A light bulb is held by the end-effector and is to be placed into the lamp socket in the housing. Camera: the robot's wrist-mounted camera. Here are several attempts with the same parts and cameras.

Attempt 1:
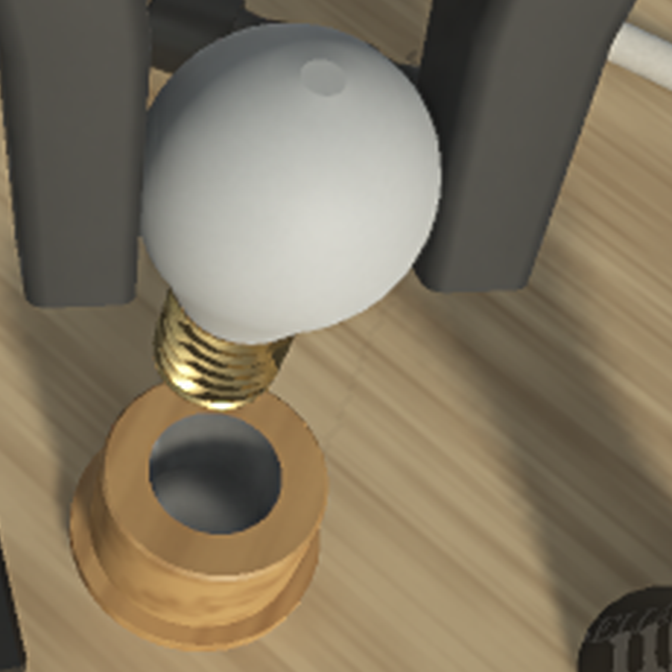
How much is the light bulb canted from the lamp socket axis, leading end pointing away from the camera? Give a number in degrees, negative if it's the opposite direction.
-2

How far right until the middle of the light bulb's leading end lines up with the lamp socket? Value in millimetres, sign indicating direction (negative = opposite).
3.7

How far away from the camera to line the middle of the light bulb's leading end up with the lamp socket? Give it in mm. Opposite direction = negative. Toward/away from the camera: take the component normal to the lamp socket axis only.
-4.8
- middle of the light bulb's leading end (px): (213, 357)
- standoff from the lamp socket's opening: 12.6 mm

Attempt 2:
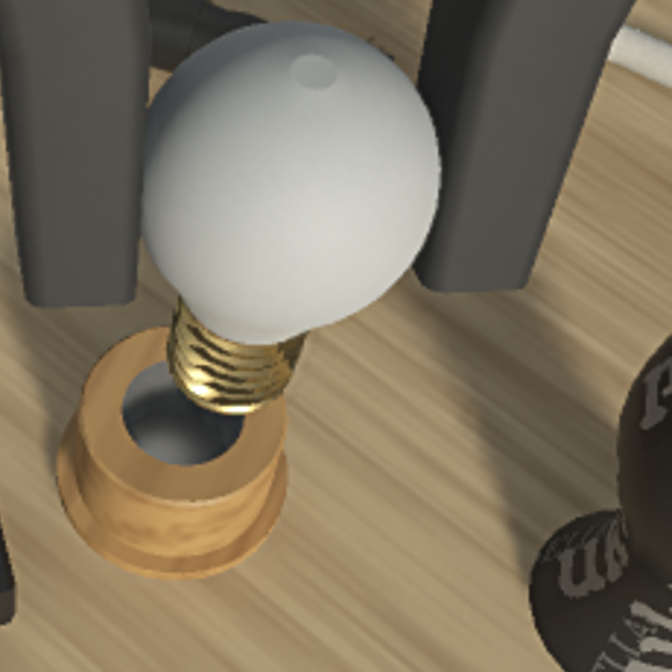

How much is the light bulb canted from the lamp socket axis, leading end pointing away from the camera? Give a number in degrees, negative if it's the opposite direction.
-2

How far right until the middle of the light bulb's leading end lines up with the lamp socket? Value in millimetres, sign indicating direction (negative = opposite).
-3.3

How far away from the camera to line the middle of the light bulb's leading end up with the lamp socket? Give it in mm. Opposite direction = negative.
6.9
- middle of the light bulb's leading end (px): (228, 362)
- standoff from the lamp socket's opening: 22.3 mm
